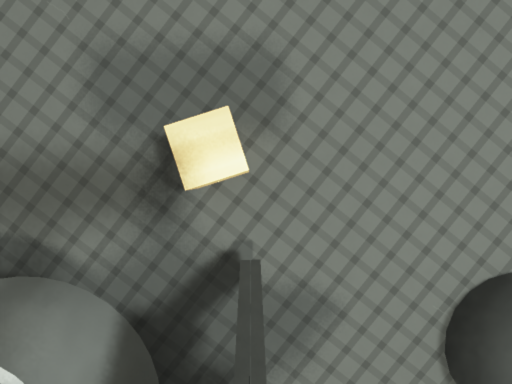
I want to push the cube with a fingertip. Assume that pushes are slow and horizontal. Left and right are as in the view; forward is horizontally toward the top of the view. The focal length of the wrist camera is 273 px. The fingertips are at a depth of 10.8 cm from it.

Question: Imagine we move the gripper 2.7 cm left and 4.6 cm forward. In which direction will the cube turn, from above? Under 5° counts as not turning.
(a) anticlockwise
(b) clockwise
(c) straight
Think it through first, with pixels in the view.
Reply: The push goes from (250, 273) to (179, 156).
In the view, it goes mostly up.
The center of mass is at (211, 151).
The push's line passes left of the center of mass.
Pushing up, left of the center of mass, turns it clockwise.
Answer: b
